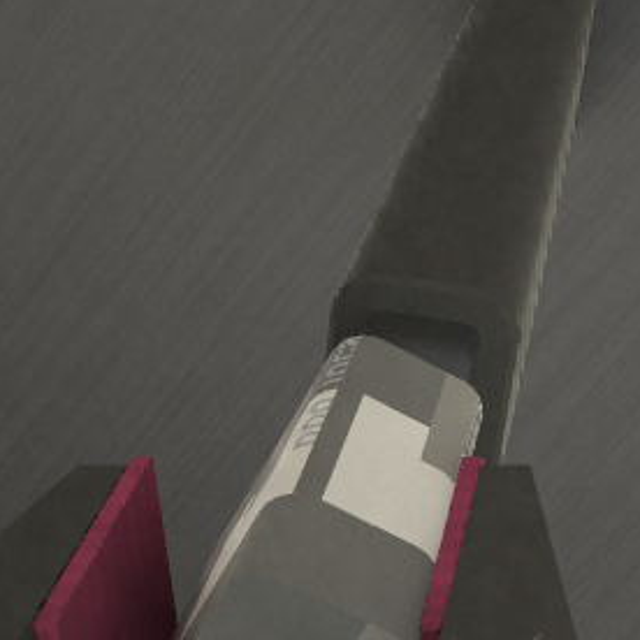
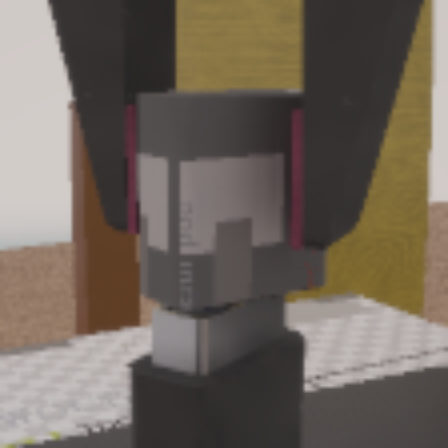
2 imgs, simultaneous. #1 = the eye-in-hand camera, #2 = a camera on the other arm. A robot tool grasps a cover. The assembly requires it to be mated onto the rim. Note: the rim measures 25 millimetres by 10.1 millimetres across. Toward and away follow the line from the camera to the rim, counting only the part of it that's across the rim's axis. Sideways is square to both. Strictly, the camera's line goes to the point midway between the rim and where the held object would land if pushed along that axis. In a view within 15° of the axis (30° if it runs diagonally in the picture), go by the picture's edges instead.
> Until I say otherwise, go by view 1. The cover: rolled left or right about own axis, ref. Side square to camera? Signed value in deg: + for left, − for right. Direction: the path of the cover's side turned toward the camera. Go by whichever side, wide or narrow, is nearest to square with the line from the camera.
-9
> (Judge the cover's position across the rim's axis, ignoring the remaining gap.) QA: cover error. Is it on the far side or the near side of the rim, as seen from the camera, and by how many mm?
Near side, 1.2 mm
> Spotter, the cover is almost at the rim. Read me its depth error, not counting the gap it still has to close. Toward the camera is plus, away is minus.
+1.2 mm
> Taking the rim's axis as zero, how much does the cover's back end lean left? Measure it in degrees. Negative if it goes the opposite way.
0
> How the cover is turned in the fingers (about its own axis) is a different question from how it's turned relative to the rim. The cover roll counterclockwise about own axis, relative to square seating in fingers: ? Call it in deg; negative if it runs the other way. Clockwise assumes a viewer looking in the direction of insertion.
-31
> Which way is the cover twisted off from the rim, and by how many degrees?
Clockwise, 21°
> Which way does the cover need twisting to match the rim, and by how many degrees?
Counterclockwise, 21°
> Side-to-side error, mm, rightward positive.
-3.8 mm
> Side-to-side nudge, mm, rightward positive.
3.8 mm
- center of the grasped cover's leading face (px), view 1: (346, 484)
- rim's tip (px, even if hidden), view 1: (391, 493)
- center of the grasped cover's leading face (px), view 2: (235, 289)
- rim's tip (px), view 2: (222, 296)
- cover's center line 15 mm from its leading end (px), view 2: (236, 189)
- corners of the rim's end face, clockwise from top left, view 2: (146, 309), (238, 276), (290, 284), (203, 320)
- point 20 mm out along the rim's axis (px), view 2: (222, 166)
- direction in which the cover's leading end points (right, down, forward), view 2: [0.00, 0.95, 0.31]
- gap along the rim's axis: 2.1 mm
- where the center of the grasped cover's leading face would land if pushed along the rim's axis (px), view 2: (235, 302)
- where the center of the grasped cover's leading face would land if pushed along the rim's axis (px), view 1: (351, 469)
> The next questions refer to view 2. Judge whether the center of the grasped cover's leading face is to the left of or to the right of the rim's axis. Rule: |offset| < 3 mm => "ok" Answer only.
ok
